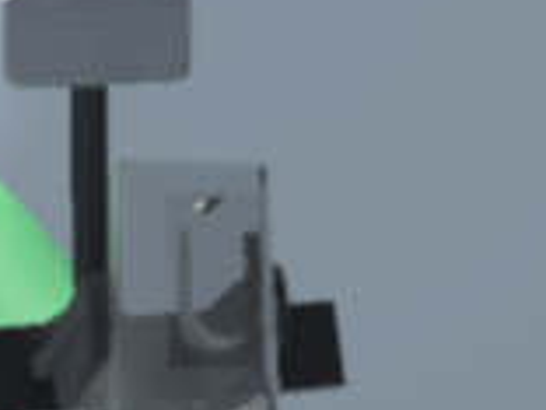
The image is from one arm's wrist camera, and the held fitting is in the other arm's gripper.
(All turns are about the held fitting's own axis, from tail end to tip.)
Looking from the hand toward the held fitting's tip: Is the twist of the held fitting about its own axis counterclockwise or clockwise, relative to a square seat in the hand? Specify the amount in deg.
Counterclockwise, 5 degrees
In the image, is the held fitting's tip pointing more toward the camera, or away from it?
Toward
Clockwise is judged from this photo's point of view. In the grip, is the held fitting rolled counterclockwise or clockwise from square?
Clockwise
